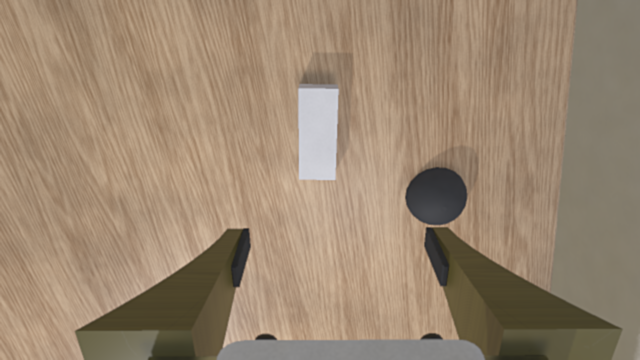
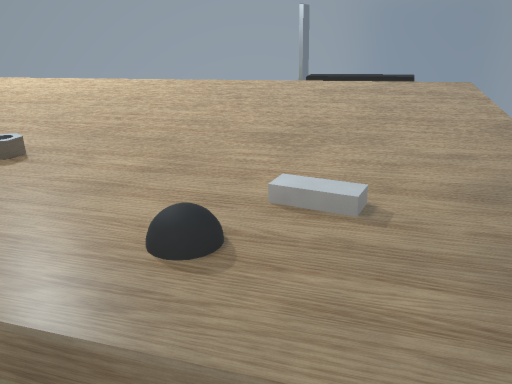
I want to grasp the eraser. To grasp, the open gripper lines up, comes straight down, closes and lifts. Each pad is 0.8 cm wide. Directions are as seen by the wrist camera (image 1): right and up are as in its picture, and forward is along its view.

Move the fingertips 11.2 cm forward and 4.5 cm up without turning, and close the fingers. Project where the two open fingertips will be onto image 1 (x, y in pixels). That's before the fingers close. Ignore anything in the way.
(279, 142) and (379, 142)

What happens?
It's held firmly, and lifts cleanly.
